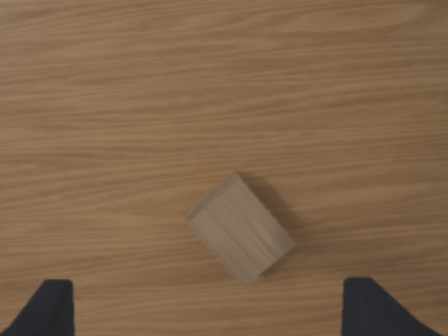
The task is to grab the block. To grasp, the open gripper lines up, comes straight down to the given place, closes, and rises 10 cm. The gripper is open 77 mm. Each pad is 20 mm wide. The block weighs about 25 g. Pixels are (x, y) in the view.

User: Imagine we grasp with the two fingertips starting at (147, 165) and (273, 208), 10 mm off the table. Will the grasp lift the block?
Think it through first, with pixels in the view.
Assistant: Way in: a finger hits the block at (273, 231).
Answer: No.
